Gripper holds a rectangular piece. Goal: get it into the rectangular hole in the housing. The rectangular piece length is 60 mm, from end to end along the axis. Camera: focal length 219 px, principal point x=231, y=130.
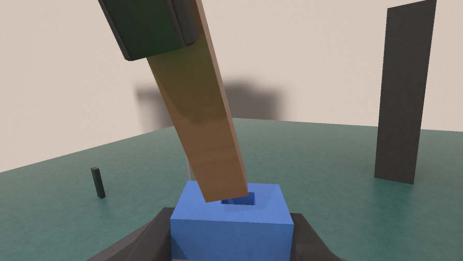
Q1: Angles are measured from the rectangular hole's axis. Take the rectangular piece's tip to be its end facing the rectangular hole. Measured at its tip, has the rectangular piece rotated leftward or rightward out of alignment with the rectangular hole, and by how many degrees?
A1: Rightward, 14.6°
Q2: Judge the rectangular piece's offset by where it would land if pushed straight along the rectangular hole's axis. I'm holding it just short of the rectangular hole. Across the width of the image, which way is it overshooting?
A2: To the left.
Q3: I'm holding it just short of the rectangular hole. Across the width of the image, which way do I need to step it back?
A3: To the right.
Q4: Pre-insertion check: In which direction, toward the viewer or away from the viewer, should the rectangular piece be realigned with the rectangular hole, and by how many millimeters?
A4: Away from the viewer, 15.5 mm
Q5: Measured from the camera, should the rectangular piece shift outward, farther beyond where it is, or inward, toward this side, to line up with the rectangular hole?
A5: Outward
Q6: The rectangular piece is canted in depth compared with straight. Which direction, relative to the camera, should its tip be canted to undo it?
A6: Toward the camera
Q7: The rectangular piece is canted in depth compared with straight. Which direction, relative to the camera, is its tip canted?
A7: Away from the camera
